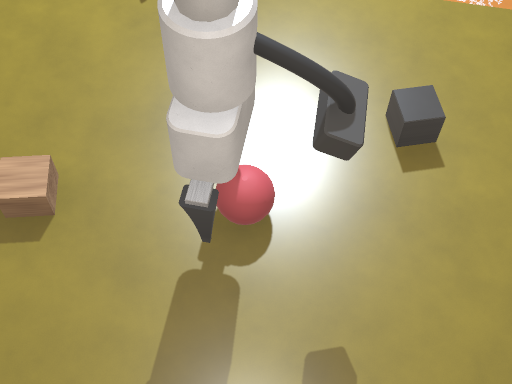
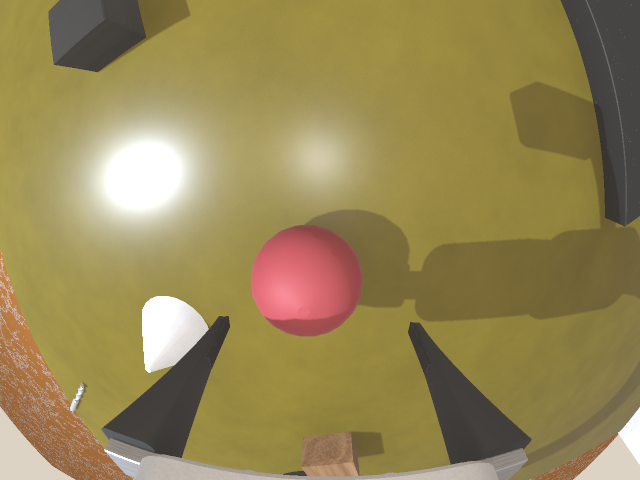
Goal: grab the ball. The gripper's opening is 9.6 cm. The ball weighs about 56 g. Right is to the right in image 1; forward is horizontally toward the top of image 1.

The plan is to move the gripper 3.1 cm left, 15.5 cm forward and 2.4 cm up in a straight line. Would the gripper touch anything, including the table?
No
